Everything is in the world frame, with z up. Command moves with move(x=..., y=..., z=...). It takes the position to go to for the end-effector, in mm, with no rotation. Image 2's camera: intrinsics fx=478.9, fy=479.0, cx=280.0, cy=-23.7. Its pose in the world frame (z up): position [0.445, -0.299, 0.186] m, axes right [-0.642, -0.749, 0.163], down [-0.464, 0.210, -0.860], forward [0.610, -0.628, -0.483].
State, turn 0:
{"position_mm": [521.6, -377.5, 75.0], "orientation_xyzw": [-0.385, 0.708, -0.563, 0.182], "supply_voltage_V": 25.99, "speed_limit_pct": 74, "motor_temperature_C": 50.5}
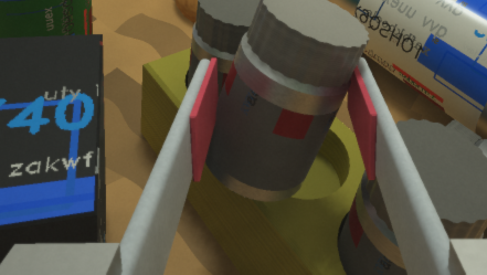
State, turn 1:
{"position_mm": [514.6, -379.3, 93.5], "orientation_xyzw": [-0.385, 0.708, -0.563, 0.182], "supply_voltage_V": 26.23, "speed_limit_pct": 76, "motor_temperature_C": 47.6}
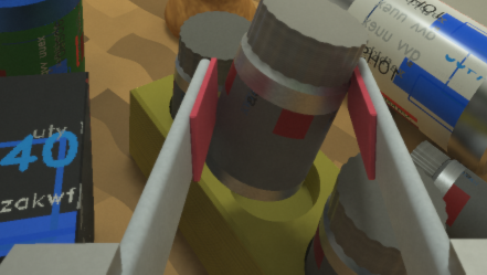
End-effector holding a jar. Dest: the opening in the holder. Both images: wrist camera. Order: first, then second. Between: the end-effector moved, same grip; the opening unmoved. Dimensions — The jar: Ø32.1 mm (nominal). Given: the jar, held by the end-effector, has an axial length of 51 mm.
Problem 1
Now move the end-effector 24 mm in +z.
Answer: move(x=514.6, y=-379.3, z=117.5)
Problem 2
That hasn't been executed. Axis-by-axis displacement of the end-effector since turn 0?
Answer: [-7.0, -1.8, 18.5]
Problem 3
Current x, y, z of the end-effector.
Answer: [514.6, -379.3, 93.5]
